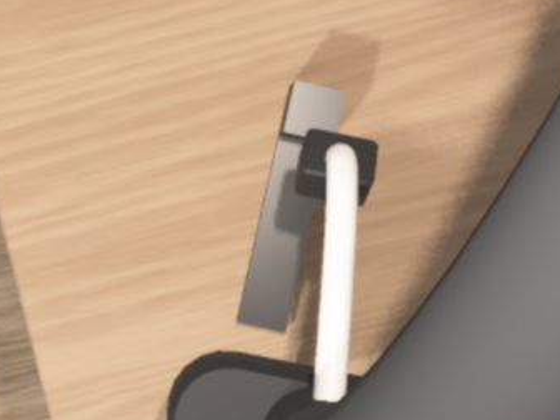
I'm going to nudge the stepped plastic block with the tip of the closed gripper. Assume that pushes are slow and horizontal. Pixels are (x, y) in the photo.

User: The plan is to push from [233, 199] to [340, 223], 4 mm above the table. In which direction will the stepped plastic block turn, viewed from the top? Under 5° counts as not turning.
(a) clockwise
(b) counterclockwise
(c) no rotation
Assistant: b
